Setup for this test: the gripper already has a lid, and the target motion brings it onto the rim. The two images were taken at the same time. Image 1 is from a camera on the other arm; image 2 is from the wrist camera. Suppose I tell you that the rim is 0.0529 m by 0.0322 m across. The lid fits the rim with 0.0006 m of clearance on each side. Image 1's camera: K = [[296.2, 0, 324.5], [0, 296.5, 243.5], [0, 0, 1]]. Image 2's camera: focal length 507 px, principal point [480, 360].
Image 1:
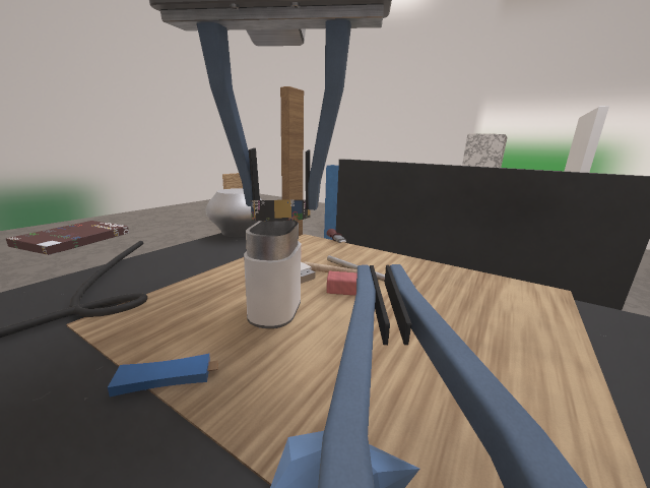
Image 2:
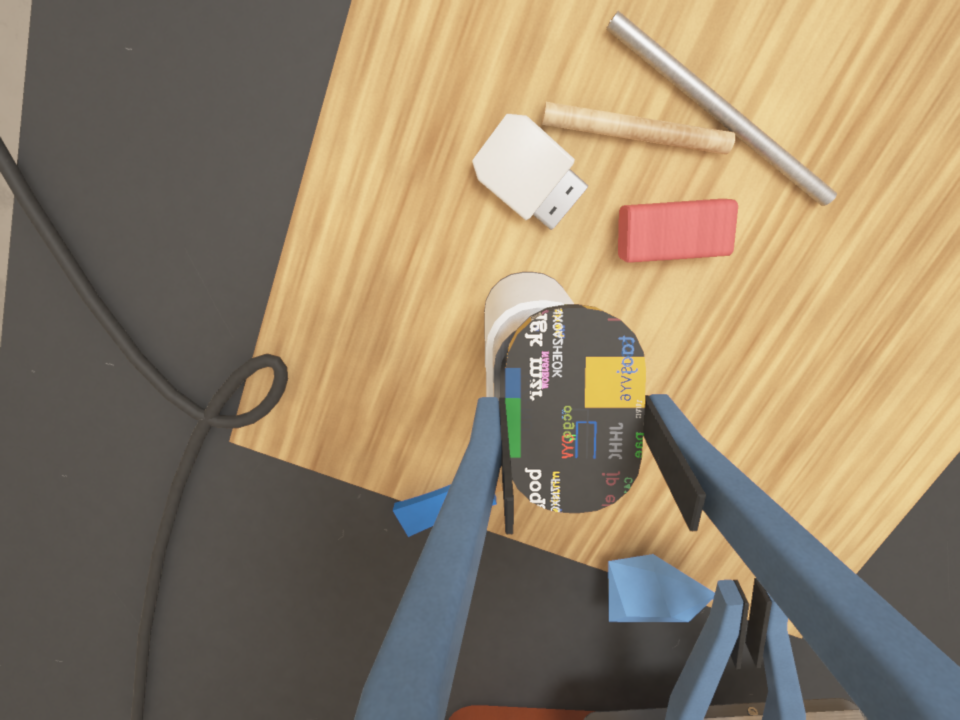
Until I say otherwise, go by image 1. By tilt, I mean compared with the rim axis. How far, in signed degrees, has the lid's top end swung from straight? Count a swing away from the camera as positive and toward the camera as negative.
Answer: +10°
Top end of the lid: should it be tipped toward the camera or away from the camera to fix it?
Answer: toward
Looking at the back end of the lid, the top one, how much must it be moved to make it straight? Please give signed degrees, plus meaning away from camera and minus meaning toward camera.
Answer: -10°
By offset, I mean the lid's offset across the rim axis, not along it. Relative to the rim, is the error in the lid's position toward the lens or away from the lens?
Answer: Away from the lens
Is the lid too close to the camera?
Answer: No.
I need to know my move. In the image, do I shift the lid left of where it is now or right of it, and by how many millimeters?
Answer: Left of it, 7 mm
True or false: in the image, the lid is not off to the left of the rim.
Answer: True
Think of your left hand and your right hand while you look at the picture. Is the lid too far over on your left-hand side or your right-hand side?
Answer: It's too far over on the right-hand side.
